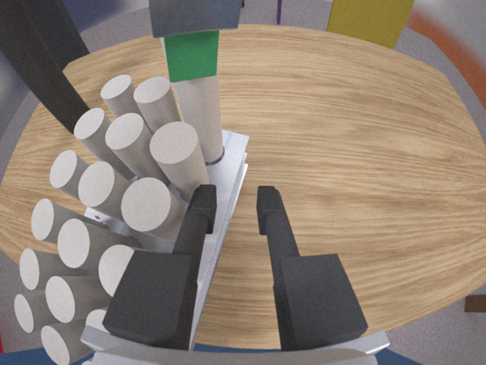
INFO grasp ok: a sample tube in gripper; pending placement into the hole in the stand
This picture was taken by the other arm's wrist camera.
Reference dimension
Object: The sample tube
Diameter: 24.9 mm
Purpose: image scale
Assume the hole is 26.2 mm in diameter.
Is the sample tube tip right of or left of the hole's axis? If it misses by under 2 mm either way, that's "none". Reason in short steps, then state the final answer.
Tip at (208, 149), hole at (209, 151)
Gap along the axis ≈ 1.3 mm
Pushed straight in, it lands at (208, 150)
Its miss has a component of 0.2 px left
Scale that way ≈ 1.2 px/mm
Offset = 0.2 / 1.2 = 0.2 mm
So: none
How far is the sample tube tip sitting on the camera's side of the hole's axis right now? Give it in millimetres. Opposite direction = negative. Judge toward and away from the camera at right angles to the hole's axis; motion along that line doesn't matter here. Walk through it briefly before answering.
Tip at (208, 149), hole at (209, 151)
Gap along the axis ≈ 1.3 mm
Pushed straight in, it lands at (208, 150)
Its miss has a component of 1.5 px away from the camera
Scale that way ≈ 1.02 px/mm
Offset = 1.5 / 1.02 = 1.5 mm
So: -1.5
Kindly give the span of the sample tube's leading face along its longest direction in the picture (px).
27
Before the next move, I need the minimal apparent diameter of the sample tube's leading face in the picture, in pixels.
23
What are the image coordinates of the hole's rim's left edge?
(193, 155)
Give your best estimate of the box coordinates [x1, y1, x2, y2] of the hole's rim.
[193, 138, 224, 165]
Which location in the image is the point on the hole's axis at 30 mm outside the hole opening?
(204, 130)
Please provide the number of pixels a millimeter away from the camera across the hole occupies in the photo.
1.0
